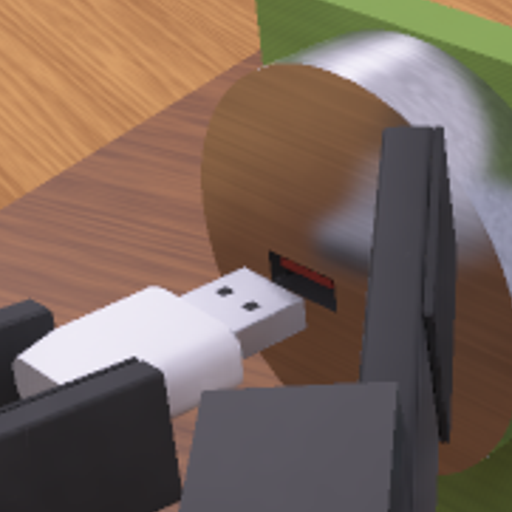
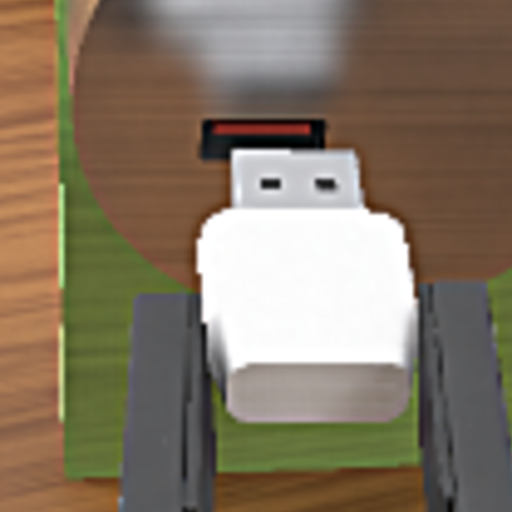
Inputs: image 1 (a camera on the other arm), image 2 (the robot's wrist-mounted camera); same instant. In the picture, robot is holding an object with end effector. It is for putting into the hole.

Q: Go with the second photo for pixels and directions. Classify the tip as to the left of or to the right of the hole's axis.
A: right
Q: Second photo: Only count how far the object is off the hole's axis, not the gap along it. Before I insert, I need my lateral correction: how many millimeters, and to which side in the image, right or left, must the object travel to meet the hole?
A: 2.4 mm, left
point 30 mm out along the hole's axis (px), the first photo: [112, 384]
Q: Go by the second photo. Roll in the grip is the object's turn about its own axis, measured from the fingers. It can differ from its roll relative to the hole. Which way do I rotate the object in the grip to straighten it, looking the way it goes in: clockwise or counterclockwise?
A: counterclockwise
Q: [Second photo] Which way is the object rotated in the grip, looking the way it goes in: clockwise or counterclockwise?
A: clockwise
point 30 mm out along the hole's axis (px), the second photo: [300, 345]
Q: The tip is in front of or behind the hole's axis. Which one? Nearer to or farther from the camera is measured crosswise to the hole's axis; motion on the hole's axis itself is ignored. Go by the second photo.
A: in front
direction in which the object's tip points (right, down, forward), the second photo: [-0.11, -0.70, 0.71]
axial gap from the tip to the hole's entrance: 6.2 mm
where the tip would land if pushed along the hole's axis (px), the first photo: [312, 277]
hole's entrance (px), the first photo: [302, 281]
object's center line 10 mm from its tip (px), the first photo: [211, 327]
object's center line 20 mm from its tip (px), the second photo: [308, 301]
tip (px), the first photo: [276, 297]
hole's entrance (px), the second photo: [263, 140]
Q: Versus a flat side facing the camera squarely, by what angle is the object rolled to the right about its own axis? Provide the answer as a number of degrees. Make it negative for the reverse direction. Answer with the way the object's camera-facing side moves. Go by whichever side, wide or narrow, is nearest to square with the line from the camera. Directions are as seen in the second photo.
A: 10
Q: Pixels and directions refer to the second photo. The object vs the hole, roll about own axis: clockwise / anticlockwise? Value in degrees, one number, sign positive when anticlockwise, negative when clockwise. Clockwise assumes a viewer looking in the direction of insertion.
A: 0
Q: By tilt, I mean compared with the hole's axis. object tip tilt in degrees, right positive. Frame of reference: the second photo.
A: 3
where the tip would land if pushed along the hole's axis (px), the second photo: [285, 129]
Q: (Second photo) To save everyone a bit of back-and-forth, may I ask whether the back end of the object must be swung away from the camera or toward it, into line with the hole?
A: Away
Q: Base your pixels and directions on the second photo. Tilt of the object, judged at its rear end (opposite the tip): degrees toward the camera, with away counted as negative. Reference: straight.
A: 2°
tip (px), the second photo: [292, 167]
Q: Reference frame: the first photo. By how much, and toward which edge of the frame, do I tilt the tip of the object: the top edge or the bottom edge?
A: 3° toward the top edge
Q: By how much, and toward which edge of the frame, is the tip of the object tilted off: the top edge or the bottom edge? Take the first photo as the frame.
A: 3° toward the bottom edge
